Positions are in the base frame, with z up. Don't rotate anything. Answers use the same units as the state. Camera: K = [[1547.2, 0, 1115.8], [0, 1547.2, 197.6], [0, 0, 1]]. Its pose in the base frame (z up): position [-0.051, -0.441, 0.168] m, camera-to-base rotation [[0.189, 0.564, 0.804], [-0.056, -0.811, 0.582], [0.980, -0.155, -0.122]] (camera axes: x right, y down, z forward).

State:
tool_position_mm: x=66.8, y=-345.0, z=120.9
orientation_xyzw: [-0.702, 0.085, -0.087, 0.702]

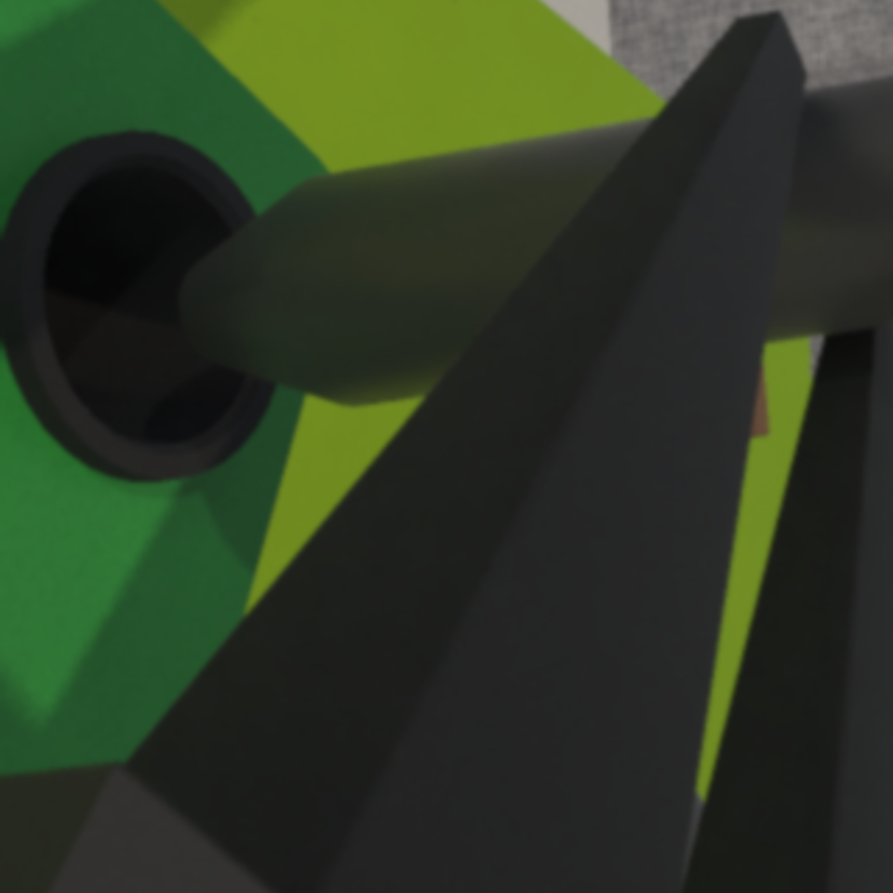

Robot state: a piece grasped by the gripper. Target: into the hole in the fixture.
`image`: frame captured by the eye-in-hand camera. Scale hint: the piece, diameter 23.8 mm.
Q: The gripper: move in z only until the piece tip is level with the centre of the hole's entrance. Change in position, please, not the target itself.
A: x=0.0, y=0.0, z=-6.6
